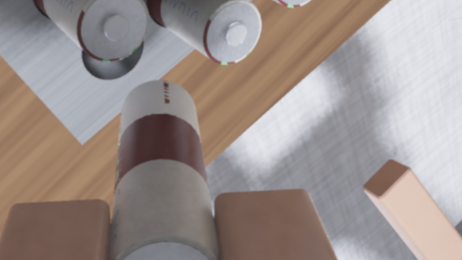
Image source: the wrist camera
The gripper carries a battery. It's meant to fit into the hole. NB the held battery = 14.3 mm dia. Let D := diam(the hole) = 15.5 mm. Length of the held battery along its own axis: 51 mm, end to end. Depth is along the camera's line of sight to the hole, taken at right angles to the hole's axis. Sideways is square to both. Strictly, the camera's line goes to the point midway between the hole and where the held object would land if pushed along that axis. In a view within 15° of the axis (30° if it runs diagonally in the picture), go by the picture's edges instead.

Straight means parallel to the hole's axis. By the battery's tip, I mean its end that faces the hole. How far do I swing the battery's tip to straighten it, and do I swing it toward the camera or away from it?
21°, toward the camera
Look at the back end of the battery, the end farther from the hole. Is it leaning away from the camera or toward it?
Toward it
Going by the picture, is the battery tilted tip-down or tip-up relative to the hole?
tip-up
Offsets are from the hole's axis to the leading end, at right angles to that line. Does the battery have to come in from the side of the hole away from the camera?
No
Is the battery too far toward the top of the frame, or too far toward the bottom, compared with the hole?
Too far toward the bottom
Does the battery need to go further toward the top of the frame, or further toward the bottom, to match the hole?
Further toward the top
